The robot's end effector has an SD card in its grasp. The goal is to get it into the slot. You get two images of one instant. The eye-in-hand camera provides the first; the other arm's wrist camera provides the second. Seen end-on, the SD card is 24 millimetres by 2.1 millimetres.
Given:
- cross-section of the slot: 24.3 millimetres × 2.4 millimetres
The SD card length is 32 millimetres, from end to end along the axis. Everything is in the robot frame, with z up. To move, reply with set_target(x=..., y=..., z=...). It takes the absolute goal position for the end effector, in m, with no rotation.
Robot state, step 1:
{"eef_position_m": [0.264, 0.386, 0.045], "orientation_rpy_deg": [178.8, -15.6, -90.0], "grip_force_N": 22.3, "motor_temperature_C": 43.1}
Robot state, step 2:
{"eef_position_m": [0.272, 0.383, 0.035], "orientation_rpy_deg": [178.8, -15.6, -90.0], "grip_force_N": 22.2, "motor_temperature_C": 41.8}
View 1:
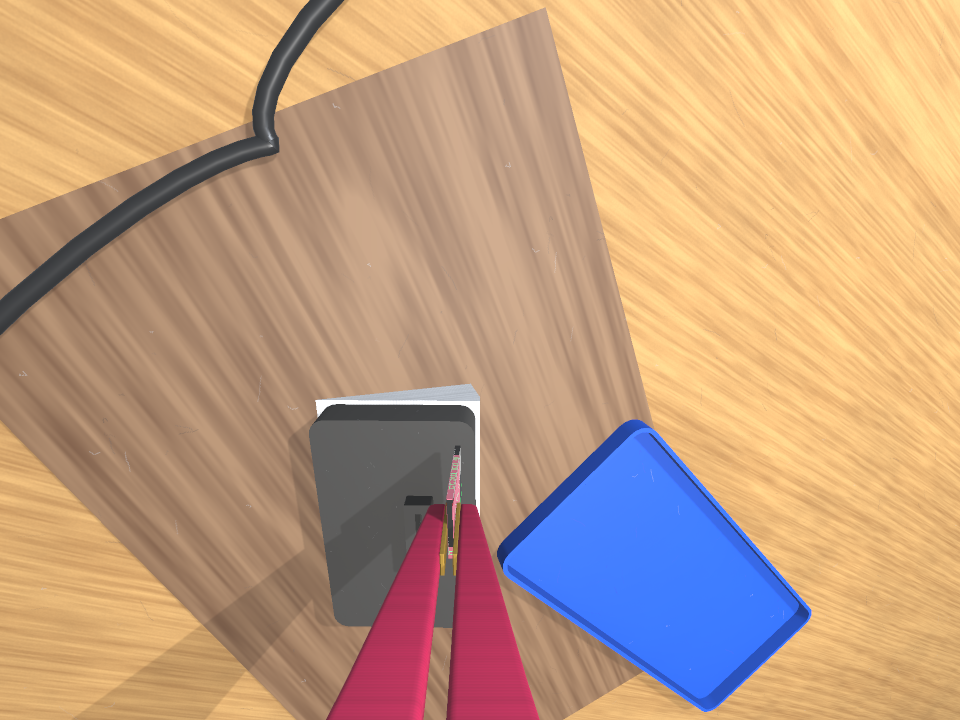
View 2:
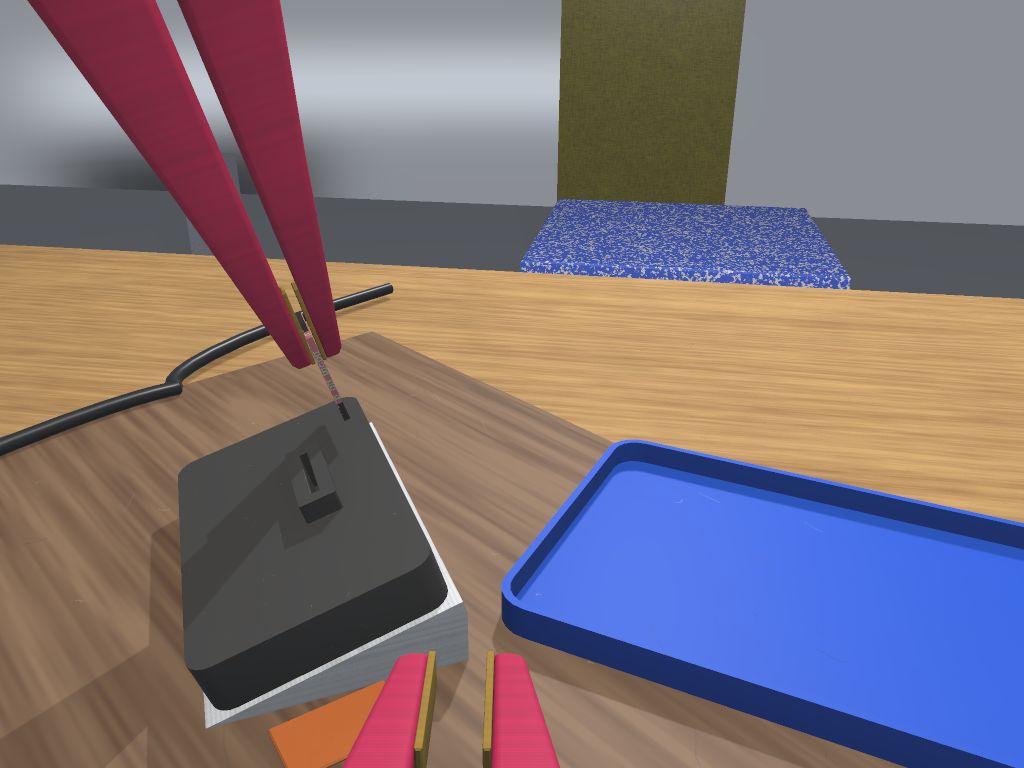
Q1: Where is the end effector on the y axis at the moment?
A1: 0.383
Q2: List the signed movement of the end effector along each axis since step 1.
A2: [0.008, -0.003, -0.010]
